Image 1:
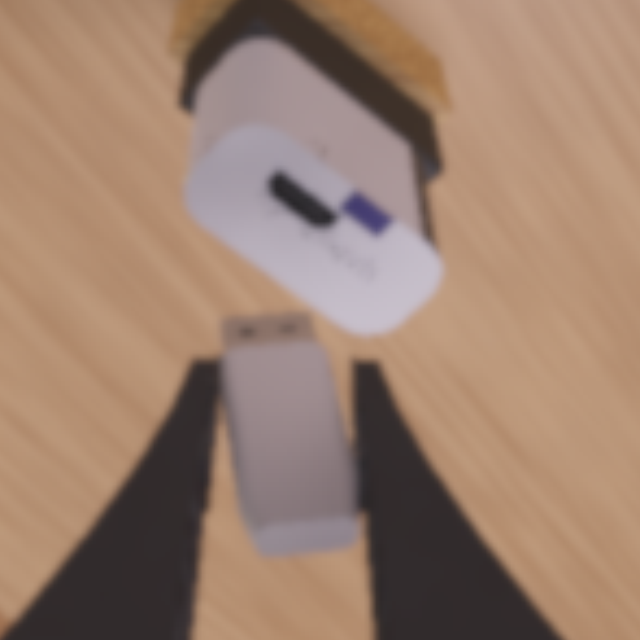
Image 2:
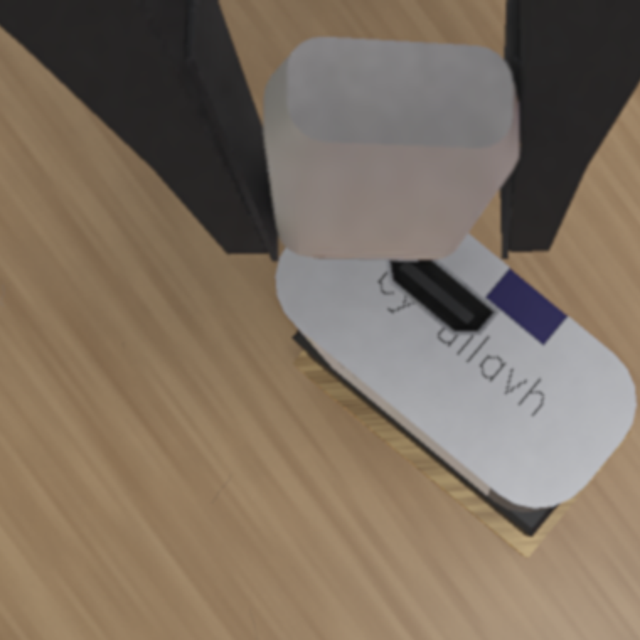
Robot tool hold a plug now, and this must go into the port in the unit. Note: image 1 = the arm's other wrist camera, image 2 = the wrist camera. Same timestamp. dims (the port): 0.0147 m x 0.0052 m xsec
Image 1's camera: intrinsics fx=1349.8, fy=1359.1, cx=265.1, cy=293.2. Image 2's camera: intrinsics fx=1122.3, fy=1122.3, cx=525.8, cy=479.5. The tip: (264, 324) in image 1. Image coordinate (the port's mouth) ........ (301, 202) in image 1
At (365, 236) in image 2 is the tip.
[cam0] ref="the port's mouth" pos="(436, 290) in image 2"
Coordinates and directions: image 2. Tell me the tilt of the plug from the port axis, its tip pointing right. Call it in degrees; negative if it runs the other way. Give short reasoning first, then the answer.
Tip at (365, 236)
30 mm back along its center line: (386, 153)
If it were straight, that would be at (323, 123)
The difference has a component of 63.2 px right
At about 14.42 px/mm, that's 63.2 / 14.42 = 4.4 mm
Its rear end leans asin(4.4 / 30) = 8° that way, so its tip points left
=> -8
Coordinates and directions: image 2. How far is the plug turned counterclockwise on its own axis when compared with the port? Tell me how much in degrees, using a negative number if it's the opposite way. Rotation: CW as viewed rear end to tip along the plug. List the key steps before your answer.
Across its tip, its midline runs from (291, 235) to (438, 238)
Matched to the port, that would run from (308, 187) to (421, 285)
So it's rolled about 41° counterclockwise
=> 41
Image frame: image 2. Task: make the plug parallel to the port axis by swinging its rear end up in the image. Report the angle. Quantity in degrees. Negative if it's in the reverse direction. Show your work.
Tip at (365, 236)
30 mm back along its center line: (386, 153)
If it were straight, that would be at (323, 123)
The difference has a component of 26.6 px down in the image
At about 14.12 px/mm, that's 26.6 / 14.12 = 1.9 mm
Its rear end leans asin(1.9 / 30) = 4° that way, so its tip points up in the image
=> 4
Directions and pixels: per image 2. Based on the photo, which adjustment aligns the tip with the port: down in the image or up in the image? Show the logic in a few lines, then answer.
Tip at (365, 236), port at (436, 290)
Gap along the axis ≈ 33.2 mm
Pushed straight in, it lands at (391, 306)
Its miss has a component of 16.0 px down in the image
Scale that way ≈ 7.87 px/mm
Offset = 16.0 / 7.87 = 2.0 mm
=> up
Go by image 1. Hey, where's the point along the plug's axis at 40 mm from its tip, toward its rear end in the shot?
(303, 519)
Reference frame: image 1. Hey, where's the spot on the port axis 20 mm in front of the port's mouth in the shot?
(301, 266)
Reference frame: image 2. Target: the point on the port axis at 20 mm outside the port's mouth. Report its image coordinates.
(430, 250)
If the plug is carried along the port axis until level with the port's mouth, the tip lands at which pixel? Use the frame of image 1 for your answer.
(268, 212)
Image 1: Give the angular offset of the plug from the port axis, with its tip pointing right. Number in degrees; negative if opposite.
-8
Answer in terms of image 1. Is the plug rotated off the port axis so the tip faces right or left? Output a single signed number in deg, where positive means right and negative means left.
-8
